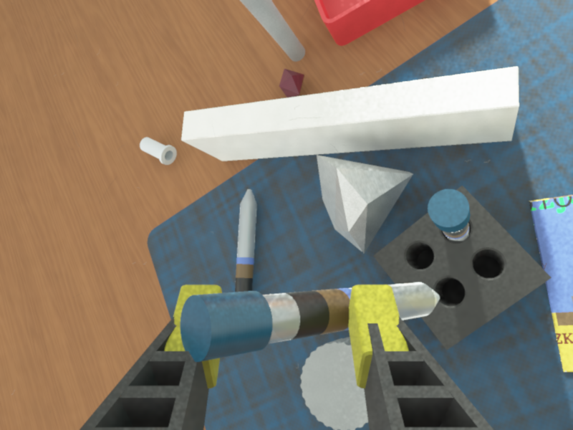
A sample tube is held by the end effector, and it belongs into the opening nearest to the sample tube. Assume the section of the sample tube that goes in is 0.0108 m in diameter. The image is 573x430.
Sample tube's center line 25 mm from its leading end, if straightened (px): (427, 298)
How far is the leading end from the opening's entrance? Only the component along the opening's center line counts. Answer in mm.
Unclear from nearly end-on: roughly 34 to 54 mm. A look from the side would help.
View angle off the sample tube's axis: 30.7 degrees
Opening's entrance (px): (449, 291)
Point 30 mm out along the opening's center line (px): (444, 292)
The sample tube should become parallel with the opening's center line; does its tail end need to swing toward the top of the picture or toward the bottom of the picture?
Up
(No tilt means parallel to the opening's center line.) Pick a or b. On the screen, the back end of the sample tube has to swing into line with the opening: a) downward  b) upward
b
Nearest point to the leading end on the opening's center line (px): (441, 292)
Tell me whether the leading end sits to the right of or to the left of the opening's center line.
Left
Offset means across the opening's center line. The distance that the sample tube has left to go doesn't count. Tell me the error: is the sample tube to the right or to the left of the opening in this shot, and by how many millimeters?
To the left, 2 millimeters
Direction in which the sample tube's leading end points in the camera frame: [0.76, 0.06, 0.64]
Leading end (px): (435, 297)
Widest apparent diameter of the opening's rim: 31 px
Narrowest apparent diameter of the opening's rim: 28 px
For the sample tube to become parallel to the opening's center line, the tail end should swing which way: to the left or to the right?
Right
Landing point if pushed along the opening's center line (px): (445, 295)
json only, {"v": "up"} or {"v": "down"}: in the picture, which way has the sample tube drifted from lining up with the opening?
{"v": "down"}
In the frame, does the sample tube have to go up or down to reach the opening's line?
It has to go up in the frame.
